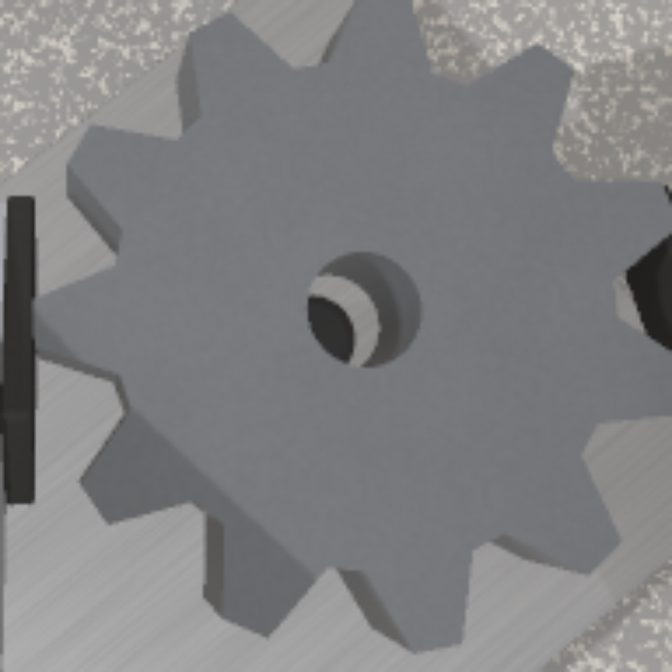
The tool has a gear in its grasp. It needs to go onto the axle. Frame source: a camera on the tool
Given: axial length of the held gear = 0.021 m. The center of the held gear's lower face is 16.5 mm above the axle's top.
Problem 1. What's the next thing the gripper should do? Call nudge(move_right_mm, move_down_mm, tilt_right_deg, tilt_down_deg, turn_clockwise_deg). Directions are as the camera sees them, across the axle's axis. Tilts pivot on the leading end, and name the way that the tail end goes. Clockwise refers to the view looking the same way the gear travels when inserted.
nudge(0.2, -0.1, -2, -1, 0)
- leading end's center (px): (328, 325)
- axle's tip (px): (313, 337)
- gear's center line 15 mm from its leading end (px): (353, 314)
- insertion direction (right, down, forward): [0.03, 0.22, 0.98]
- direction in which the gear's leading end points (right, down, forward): [0.00, 0.21, 0.98]
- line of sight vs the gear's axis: 8.7°
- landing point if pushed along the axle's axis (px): (311, 338)
